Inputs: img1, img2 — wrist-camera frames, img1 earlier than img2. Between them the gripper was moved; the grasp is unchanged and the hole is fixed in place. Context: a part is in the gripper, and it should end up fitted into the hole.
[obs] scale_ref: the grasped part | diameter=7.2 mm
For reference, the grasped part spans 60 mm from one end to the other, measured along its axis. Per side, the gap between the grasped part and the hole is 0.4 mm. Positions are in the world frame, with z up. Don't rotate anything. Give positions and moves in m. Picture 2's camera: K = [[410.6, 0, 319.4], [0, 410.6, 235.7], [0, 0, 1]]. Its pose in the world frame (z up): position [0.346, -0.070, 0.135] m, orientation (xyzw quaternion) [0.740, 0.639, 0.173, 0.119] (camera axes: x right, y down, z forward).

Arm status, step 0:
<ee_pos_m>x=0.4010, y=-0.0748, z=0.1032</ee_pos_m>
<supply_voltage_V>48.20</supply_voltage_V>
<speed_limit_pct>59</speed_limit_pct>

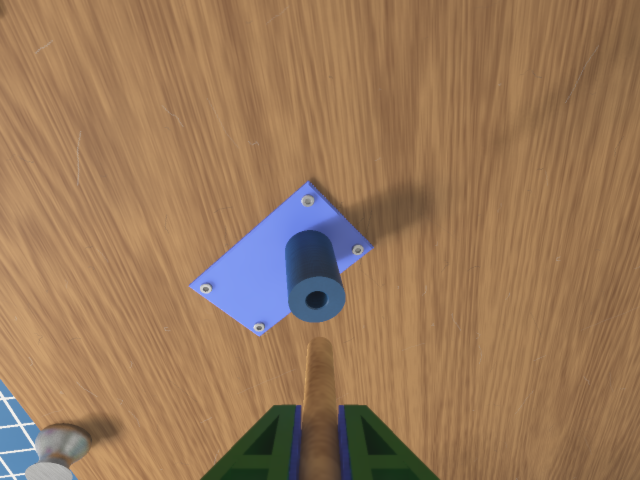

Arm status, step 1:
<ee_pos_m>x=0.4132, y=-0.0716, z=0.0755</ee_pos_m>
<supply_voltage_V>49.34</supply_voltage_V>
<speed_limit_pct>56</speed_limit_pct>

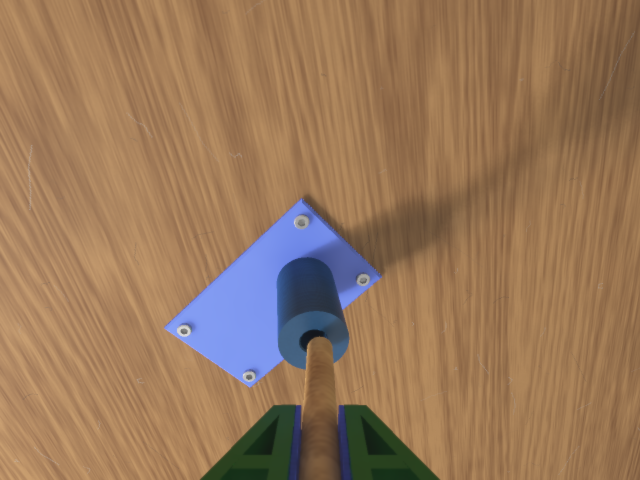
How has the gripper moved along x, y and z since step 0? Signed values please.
x=0.0122, y=0.0032, z=-0.0277
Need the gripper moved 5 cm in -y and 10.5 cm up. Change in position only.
x=0.0000, y=-0.0500, z=0.1050
